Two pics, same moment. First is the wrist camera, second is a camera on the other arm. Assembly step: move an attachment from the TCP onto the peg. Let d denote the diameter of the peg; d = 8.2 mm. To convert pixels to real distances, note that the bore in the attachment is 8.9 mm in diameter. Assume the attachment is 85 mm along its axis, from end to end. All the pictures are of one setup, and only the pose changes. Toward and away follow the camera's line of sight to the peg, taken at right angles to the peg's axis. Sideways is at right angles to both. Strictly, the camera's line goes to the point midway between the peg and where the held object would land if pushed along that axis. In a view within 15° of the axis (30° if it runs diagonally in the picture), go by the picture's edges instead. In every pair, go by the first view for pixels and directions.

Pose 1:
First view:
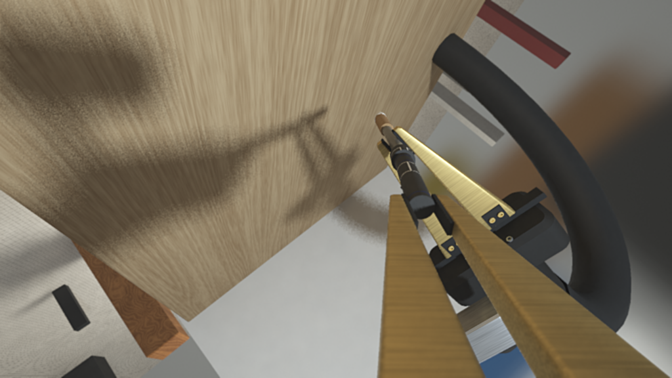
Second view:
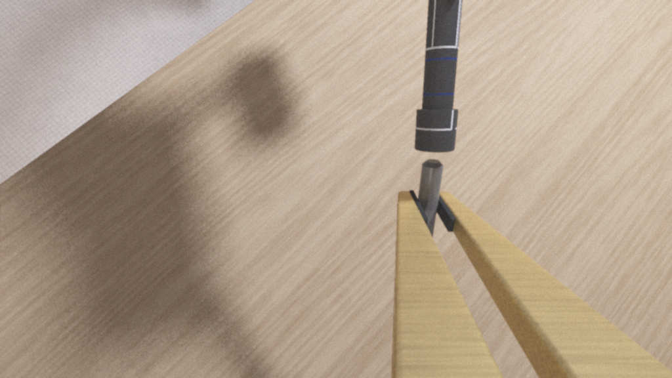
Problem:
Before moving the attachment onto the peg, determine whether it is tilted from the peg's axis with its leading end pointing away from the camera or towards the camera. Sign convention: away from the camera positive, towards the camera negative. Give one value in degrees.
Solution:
7
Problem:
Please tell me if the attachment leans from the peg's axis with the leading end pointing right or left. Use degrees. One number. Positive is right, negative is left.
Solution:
2
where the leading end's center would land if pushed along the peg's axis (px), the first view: [399, 152]

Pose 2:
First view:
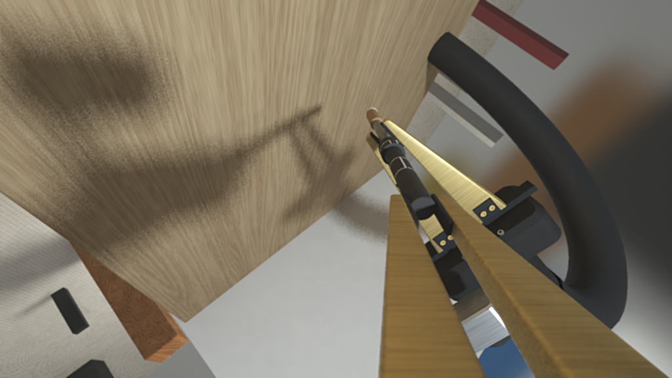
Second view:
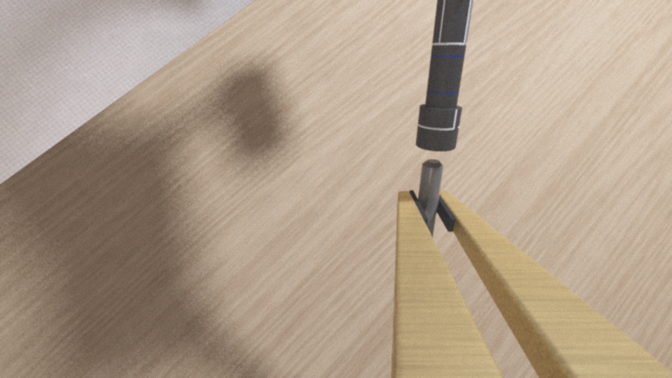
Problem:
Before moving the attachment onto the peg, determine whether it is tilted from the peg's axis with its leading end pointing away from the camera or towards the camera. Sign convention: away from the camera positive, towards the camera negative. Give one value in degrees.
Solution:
0
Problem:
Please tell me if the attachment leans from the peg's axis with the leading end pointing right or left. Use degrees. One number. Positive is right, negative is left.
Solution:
0
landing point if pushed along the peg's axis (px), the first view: [388, 144]
